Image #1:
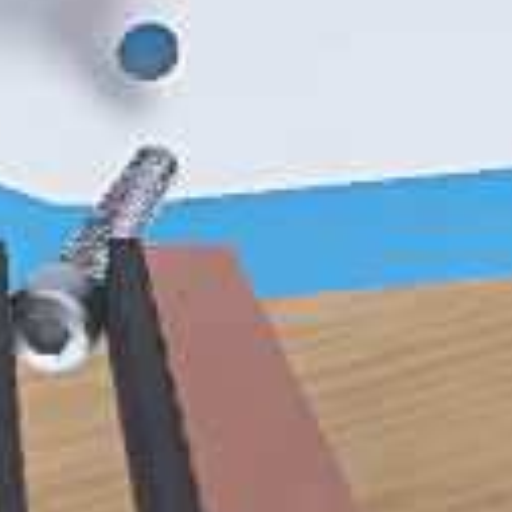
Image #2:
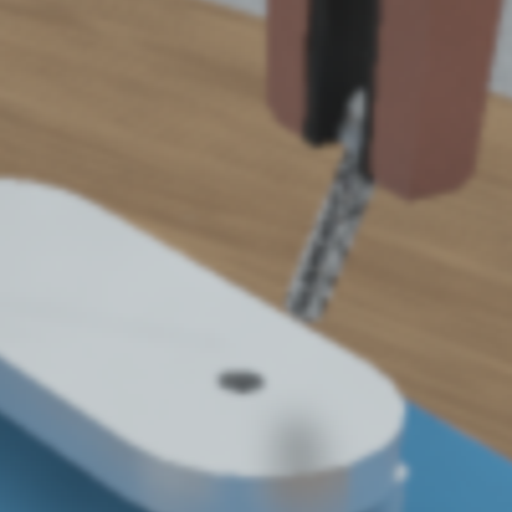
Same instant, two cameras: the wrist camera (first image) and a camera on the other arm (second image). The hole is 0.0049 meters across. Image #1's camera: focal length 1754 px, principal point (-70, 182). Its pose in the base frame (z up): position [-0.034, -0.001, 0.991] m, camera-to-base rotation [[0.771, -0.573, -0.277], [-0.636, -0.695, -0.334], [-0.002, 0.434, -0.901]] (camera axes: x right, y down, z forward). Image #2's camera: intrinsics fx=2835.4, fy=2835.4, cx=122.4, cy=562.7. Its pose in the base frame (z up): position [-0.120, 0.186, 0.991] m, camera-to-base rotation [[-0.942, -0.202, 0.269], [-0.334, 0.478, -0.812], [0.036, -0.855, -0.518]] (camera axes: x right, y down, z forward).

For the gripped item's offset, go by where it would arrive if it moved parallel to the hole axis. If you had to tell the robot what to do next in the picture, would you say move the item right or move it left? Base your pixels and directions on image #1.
I'd say move it right.
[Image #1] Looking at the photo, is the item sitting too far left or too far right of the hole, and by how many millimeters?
Too far left, 1.9 mm
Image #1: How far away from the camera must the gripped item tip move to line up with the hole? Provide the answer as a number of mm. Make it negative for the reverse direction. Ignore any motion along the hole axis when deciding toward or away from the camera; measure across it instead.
-6.6
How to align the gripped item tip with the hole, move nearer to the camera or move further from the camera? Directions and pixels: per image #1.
Nearer
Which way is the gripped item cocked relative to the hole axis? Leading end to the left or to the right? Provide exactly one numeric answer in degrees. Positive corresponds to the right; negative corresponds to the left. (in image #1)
20.9
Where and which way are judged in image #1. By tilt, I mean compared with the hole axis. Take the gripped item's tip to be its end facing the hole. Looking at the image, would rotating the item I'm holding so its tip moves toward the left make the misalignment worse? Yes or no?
No
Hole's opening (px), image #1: (148, 52)
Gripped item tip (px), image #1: (155, 167)
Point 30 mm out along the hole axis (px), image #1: (202, 229)
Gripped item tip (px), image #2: (303, 308)
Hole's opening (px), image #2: (240, 381)
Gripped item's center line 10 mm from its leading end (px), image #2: (332, 235)
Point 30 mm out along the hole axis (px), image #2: (259, 90)
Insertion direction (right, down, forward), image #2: [-0.04, 0.85, 0.52]
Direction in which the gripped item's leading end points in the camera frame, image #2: [-0.23, 0.63, 0.74]
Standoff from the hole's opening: 6.2 mm
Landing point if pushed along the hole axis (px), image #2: (298, 365)
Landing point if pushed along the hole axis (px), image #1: (146, 133)
